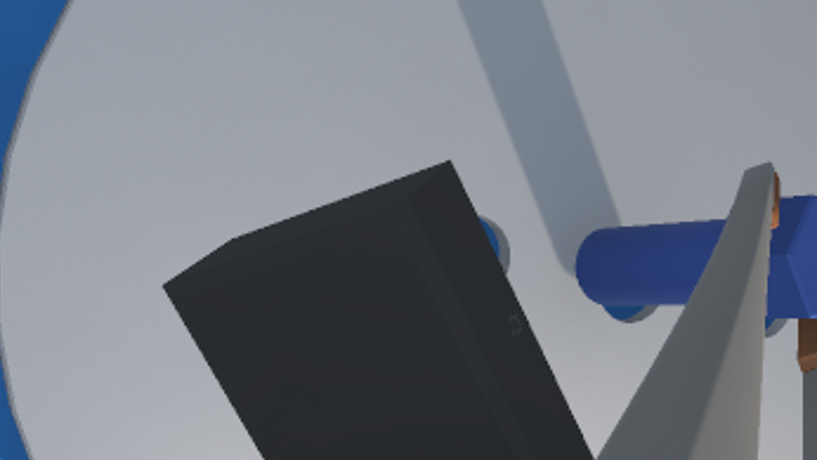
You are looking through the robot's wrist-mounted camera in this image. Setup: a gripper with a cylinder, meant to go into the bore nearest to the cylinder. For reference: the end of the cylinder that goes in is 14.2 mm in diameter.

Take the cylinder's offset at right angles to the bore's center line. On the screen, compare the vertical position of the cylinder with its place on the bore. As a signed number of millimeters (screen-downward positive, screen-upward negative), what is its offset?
-1.9 mm
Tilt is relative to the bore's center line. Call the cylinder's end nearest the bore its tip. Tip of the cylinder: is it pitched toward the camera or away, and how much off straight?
Toward, 4.5°
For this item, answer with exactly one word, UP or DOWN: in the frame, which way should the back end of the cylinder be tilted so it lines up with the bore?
DOWN
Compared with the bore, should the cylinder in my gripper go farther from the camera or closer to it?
It should go farther from the camera.
